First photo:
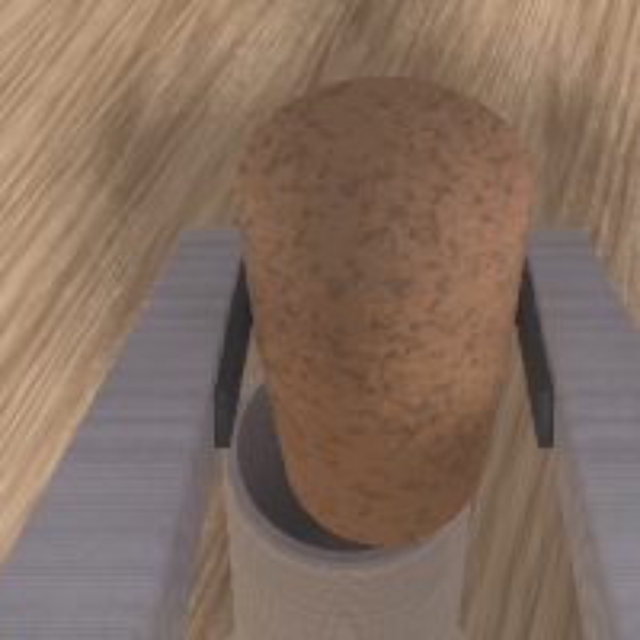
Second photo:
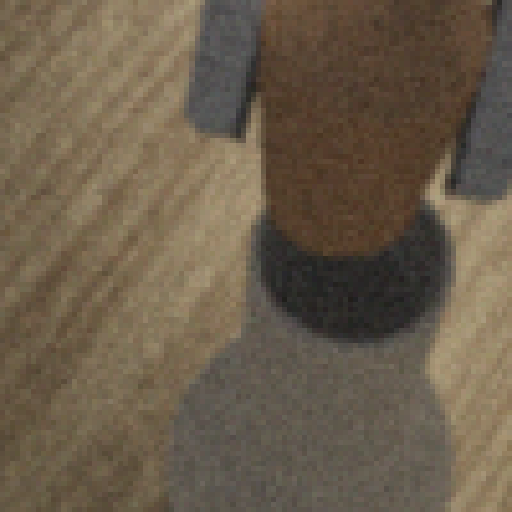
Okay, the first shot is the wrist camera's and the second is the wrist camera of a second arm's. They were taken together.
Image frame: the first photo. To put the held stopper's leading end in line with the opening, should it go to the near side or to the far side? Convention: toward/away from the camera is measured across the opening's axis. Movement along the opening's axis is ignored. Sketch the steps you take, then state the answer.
The first photo: lower end at (384, 445), opening at (349, 439)
The second photo: lower end at (340, 186), opening at (352, 256)
Let g be the gap along the axis, d the offset away from the first photo's camera, and s the offset to the right in the first photo
s ≈ 3.1 mm
In the first photo it looks -0.4 mm out along the axis: 0.54 g + 0.84 d - 0.02 s = -0.4
In the second photo it looks 7.3 mm out along the axis: 0.44 g - 0.9 d + 0.05 s = 7.3
Solving: g = 6.7 mm, d = -4.7 mm
Final answer: Far side
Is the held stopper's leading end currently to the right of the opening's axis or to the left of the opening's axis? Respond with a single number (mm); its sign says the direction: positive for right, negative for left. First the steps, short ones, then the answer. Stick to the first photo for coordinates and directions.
Lower end at (384, 445), opening at (349, 439)
Gap along the axis ≈ 6.6 mm
Pushed straight in, it lands at (382, 489)
Its miss has a component of 34.3 px right
Scale that way ≈ 10.9 px/mm
Offset = 34.3 / 10.9 = 3.1 mm
Final answer: 3.1
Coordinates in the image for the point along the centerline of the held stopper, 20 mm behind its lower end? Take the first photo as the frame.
(384, 294)
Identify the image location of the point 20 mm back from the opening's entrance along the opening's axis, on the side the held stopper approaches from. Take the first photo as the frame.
(351, 298)
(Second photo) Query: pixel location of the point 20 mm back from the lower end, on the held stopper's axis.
(361, 93)
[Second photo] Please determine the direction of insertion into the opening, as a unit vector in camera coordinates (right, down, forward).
[-0.02, 0.41, 0.91]
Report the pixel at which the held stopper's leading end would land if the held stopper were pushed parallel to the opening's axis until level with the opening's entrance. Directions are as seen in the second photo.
(335, 213)
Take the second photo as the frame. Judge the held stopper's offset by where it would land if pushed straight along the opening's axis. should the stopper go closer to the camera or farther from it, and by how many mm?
closer to the camera, 5.0 mm
